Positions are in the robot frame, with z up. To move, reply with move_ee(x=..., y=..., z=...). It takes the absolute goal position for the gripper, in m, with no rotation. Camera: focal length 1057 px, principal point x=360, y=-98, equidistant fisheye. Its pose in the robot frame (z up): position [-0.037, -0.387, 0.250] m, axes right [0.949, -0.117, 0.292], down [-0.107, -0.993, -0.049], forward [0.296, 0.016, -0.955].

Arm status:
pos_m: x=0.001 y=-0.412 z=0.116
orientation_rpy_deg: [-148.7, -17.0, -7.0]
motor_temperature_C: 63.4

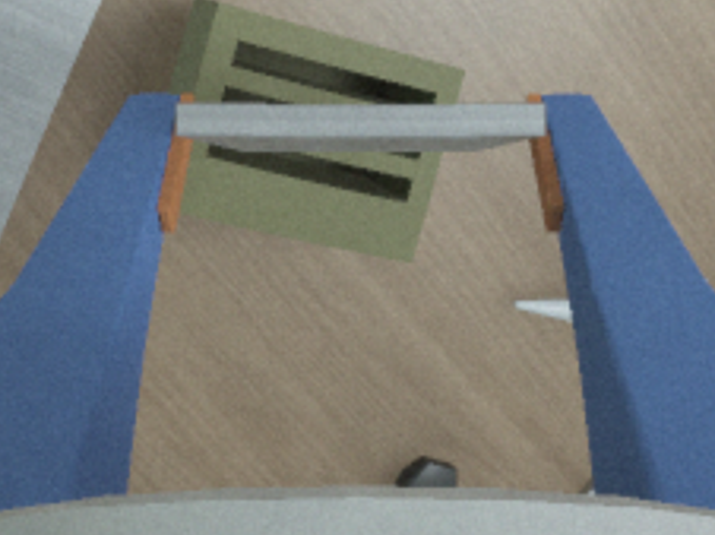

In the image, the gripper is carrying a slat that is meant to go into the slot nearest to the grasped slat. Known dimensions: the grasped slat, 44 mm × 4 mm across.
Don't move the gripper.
move_ee(x=0.001, y=-0.412, z=0.116)

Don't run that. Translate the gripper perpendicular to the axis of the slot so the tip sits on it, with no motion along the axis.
move_ee(x=0.001, y=-0.412, z=0.116)
